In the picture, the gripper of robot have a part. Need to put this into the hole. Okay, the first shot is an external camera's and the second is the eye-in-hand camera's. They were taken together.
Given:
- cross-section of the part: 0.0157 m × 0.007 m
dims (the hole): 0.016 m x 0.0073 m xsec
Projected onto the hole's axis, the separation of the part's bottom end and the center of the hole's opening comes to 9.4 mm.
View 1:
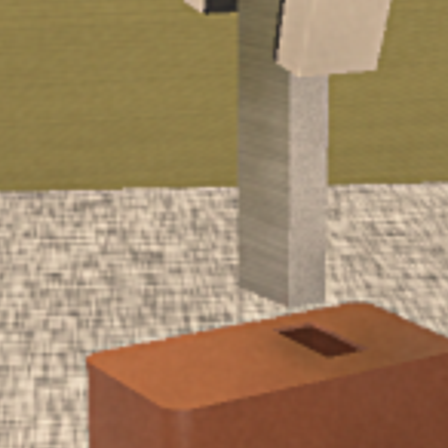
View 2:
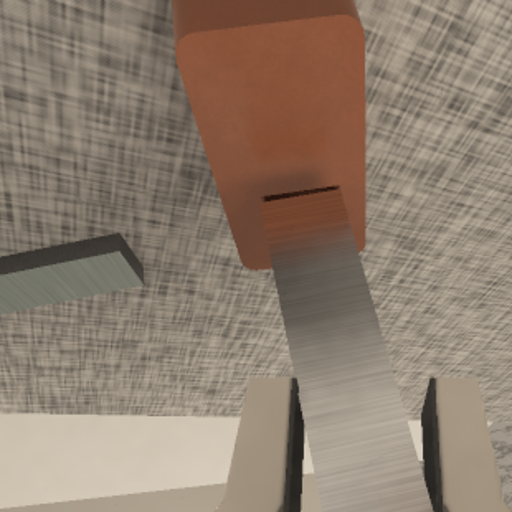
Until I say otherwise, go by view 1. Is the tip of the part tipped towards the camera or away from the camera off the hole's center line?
Towards

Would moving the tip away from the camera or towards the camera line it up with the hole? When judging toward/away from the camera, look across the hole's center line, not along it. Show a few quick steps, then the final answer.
View 1: tip at (280, 294), hole at (319, 339)
View 2: tip at (301, 209), hole at (303, 205)
Let g be the gap along the axis, d the offset away from view 1's camera, and s the offset to the right in view 1
s ≈ -6.5 mm
In view 1 it looks 7.2 mm out along the axis: 0.95 g + 0.32 d = 7.2
In view 2 it looks -0.4 mm across the axis (right is positive): 0.81 d - 0.58 s = -0.4
Solving: g = 9.3 mm, d = -5.1 mm
So: Away

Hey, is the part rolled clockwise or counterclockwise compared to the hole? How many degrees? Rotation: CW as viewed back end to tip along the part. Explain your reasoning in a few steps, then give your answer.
Across its tip, its midline runs from (262, 297) to (298, 291)
Matched to the hole, that would run from (262, 297) to (298, 291)
So it's rolled about 0°
So: 0°
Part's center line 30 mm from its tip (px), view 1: (282, 111)
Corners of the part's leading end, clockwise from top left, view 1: (237, 286), (273, 281), (325, 302), (288, 308)
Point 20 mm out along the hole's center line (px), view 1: (321, 223)
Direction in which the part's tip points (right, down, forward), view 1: [-0.02, 0.97, 0.25]
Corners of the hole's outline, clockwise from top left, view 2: (263, 198), (338, 187), (340, 212), (269, 223)
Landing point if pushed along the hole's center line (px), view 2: (295, 175)
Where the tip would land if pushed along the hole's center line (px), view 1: (280, 349)

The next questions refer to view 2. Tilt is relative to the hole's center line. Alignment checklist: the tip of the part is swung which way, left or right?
left
